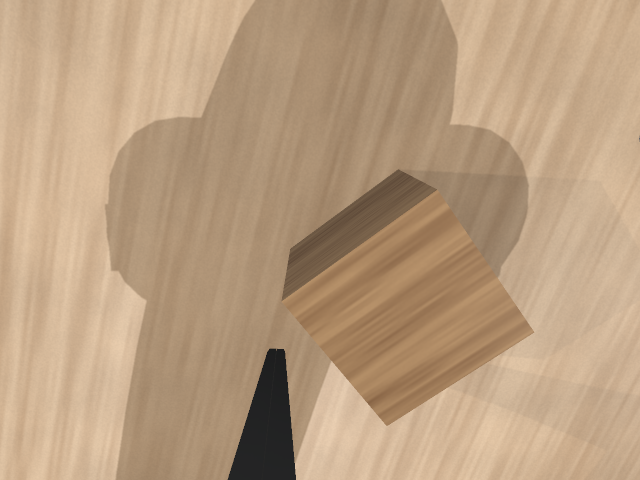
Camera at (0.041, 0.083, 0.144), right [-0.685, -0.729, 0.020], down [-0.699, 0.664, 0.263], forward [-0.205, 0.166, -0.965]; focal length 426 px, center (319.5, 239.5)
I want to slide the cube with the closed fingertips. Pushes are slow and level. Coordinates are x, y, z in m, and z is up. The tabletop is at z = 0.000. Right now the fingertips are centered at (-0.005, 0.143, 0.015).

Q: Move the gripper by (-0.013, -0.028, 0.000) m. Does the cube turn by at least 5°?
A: Yes

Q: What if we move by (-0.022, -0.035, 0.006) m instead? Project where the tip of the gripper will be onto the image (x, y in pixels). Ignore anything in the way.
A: (402, 339)

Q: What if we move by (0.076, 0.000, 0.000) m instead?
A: (99, 189)

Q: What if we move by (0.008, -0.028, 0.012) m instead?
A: (321, 297)

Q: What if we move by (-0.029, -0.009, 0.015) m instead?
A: (359, 417)

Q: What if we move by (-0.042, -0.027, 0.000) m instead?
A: (418, 381)

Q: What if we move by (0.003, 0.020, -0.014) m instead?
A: (236, 361)
